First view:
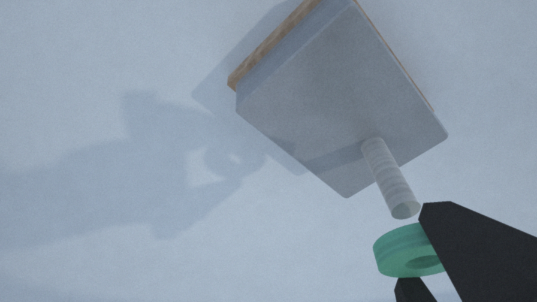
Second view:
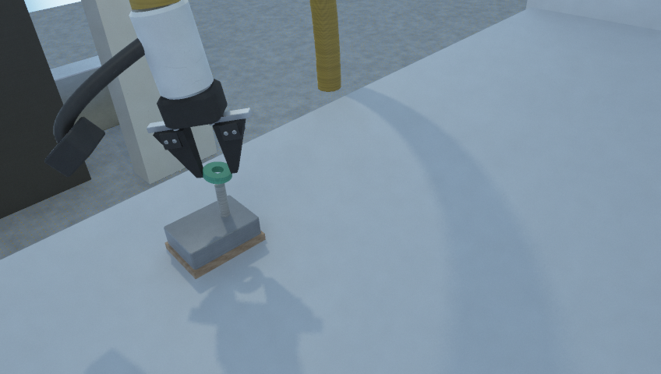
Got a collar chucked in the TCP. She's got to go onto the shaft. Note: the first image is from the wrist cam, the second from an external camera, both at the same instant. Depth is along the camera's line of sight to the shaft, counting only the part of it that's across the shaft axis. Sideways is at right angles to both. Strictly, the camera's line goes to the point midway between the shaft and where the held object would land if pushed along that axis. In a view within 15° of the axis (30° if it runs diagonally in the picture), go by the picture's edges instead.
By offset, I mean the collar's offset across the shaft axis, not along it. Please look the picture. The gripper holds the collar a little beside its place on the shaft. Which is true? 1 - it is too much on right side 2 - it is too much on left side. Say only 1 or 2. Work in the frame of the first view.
2
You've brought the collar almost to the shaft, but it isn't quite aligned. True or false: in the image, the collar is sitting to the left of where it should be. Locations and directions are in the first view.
True
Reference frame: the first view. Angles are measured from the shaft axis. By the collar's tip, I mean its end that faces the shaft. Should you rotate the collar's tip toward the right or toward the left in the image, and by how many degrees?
Toward the left, 6°
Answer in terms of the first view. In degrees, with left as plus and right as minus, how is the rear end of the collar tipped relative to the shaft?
+6°
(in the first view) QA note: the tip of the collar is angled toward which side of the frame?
Right
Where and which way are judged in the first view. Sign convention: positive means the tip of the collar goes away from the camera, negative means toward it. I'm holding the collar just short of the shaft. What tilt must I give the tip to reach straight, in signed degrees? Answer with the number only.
7
